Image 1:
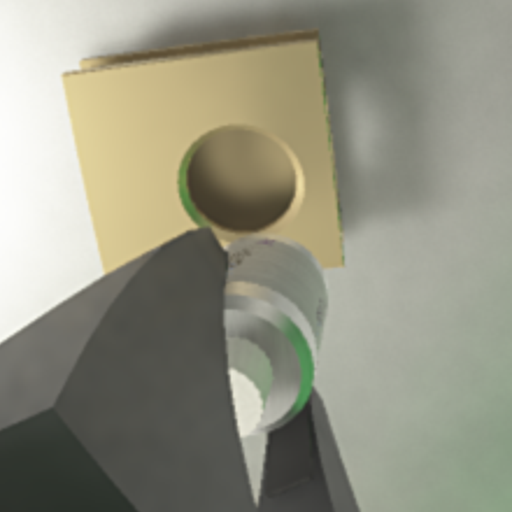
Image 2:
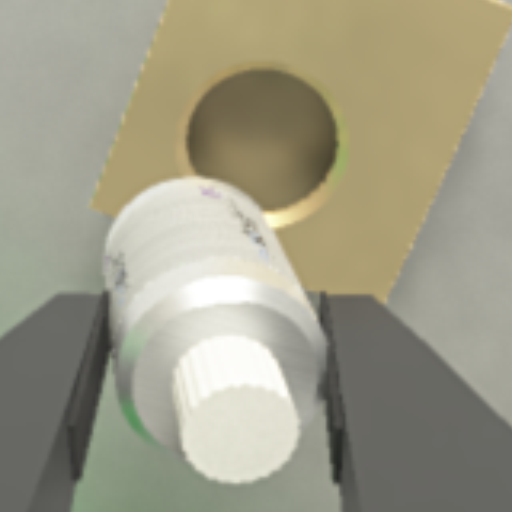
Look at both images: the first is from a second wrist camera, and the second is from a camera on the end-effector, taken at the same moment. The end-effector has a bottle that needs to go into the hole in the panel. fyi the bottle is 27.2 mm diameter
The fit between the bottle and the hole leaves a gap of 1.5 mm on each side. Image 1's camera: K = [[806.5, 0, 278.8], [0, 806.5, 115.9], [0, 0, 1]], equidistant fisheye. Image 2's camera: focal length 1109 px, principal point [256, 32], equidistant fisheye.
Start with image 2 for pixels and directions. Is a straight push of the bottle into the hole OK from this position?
Not yet. Tilt the bottle's tail end 9° left, pivoting on its leading end. Shift the bottle 11.3 mm right and 5.9 mm toward the camera. Then push it straight in.
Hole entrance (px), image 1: [240, 185]
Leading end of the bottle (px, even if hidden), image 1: [267, 290]
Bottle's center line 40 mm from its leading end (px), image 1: [235, 366]
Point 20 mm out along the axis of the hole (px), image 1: [232, 214]
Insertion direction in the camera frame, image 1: [0.05, -0.27, 0.96]
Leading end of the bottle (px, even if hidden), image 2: [189, 254]
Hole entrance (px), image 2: [262, 146]
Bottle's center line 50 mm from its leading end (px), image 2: [235, 415]
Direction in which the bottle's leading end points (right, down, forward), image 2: [-0.16, -0.19, 0.97]
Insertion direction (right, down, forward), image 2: [0.00, -0.18, 0.98]
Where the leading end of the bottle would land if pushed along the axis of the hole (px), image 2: [202, 170]
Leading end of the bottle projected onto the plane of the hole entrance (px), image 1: [278, 213]
